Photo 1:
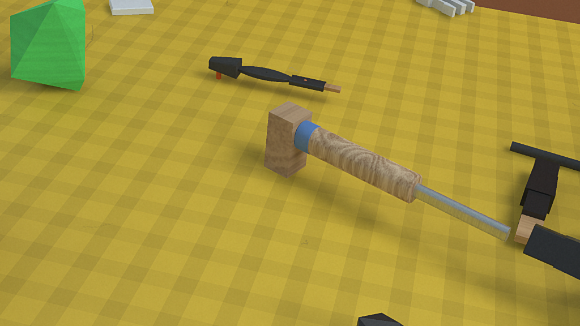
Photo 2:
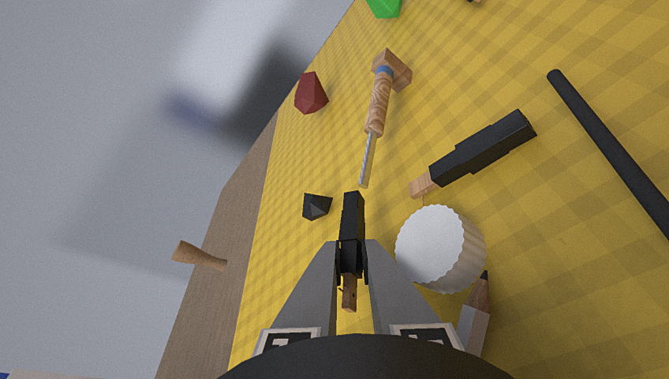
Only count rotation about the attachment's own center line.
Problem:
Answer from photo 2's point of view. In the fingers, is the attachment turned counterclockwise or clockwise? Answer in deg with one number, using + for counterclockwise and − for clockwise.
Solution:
20
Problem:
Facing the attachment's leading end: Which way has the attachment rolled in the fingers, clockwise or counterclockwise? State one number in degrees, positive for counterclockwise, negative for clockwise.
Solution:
-20
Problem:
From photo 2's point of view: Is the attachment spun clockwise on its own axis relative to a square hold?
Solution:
No
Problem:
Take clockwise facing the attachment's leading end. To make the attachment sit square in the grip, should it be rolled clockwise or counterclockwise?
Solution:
Counterclockwise
